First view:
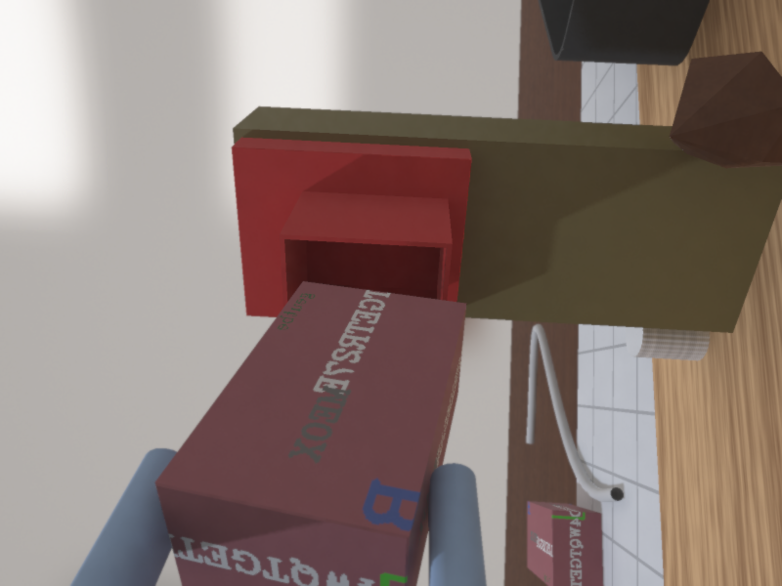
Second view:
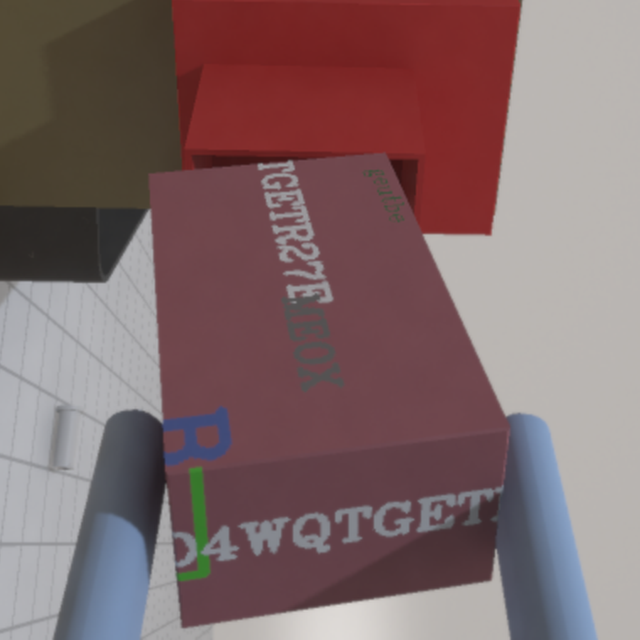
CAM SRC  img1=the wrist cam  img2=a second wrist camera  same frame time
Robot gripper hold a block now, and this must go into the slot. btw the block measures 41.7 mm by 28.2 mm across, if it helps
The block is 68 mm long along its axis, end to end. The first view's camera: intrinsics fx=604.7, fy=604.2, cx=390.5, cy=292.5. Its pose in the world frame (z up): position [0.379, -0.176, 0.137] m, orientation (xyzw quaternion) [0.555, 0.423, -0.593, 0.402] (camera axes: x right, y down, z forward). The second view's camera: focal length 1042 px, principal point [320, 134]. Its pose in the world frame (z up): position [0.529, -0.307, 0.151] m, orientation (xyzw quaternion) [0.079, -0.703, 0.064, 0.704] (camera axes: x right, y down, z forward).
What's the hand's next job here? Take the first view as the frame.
Swing the block's tail end 10.1 degrees right and 3.5 degrees toward the camera, pivoting on its tip. Move the block 6 mm left and 6 mm toward the camera. Then push it straight in.
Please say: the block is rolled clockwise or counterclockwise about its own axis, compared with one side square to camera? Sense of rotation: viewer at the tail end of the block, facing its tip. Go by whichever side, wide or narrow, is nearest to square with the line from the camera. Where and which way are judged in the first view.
counterclockwise
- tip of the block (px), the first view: [382, 338]
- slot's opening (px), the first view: [364, 292]
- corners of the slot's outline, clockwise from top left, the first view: [284, 239], [447, 248], [438, 341], [289, 332]
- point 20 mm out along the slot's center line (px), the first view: [357, 331]
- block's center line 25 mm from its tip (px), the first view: [355, 399]
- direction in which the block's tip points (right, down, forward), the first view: [0.23, -0.49, 0.84]
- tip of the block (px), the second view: [270, 228]
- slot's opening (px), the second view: [304, 220]
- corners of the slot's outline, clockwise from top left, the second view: [191, 154], [418, 159], [408, 280], [198, 276]
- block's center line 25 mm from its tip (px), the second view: [291, 315]
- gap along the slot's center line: 12 mm
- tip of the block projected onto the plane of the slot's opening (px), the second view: [274, 191]
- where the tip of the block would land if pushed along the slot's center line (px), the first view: [385, 314]
